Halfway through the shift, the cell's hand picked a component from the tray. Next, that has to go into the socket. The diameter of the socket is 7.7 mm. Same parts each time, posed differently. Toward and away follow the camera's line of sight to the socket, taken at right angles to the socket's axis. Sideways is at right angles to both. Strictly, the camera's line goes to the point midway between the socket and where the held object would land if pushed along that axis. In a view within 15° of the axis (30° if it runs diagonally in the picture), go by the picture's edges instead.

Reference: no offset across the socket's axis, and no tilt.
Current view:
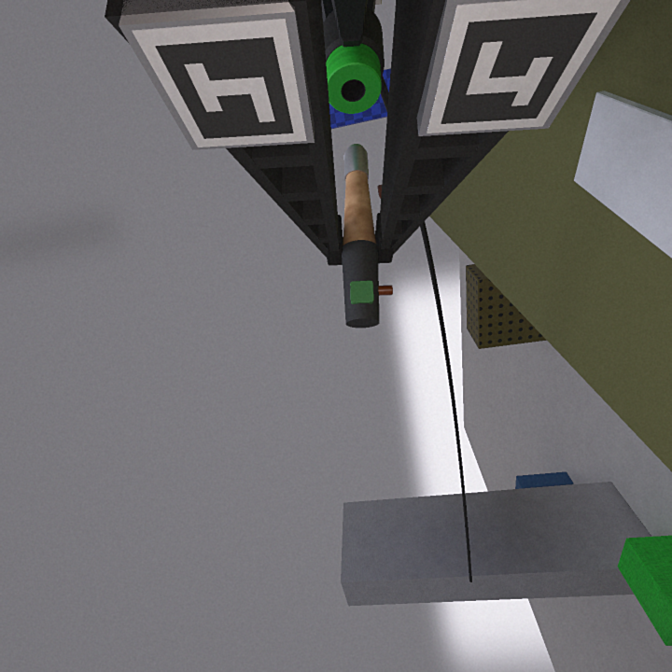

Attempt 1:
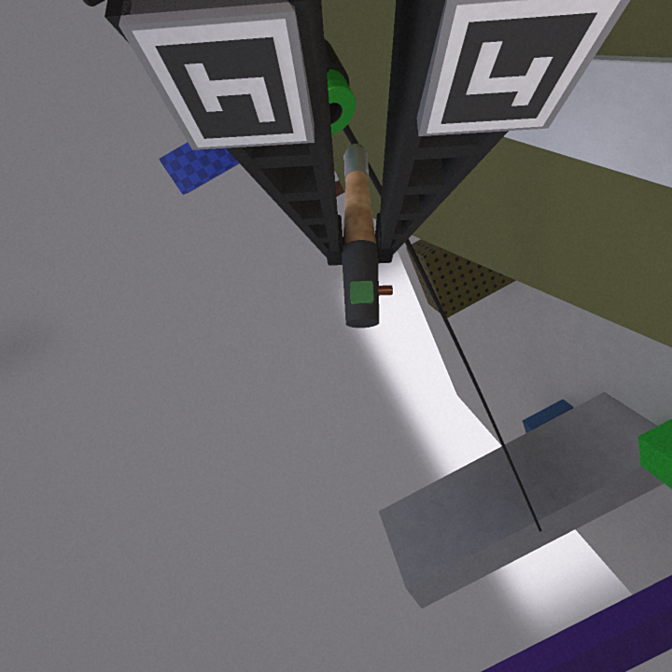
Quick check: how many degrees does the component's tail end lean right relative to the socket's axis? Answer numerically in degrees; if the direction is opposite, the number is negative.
-21

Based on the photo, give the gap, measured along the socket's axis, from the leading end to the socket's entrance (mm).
21.5 mm

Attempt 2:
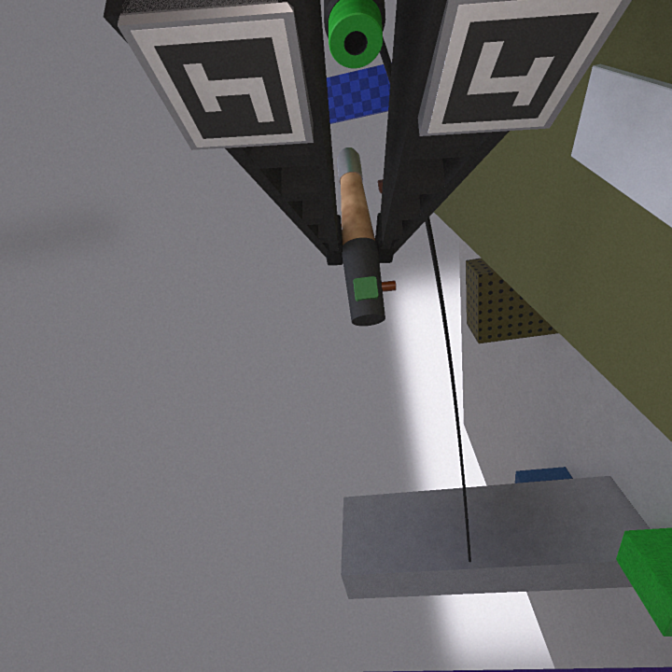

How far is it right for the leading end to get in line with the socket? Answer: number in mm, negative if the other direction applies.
+4.1

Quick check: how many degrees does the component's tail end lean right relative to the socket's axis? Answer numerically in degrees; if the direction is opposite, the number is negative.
+4

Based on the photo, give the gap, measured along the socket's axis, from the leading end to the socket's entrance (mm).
43.9 mm

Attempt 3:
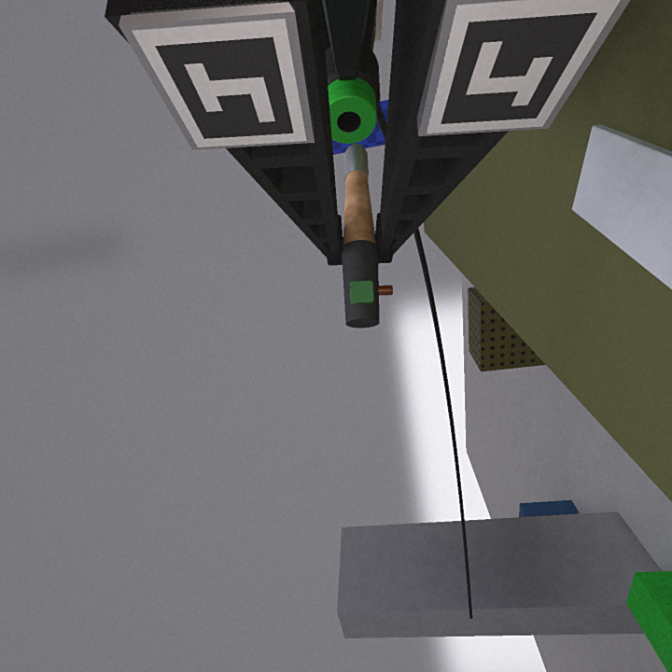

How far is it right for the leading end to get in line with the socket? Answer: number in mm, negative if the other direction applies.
-2.0

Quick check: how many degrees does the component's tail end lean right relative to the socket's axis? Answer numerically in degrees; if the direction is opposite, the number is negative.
+1

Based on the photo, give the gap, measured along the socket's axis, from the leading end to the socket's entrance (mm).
15.2 mm
